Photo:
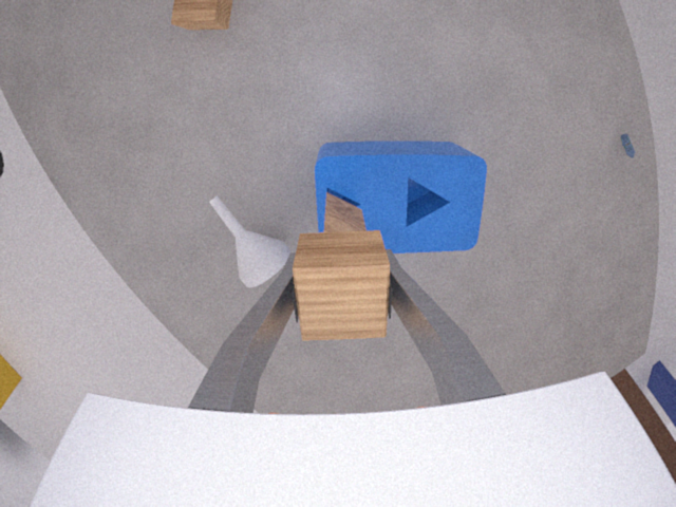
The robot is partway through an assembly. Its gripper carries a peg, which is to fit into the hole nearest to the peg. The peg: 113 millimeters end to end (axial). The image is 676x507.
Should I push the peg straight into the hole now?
Yes. It's lined up and straight, so slide it straight in.
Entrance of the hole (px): (338, 205)
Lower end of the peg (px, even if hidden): (338, 210)
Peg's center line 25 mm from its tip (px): (339, 223)
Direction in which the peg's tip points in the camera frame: [-0.03, -0.46, 0.89]
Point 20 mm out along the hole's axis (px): (339, 214)
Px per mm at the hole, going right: 1.3
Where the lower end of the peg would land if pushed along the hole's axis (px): (338, 204)
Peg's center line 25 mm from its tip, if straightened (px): (339, 223)
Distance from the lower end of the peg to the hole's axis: 0 mm
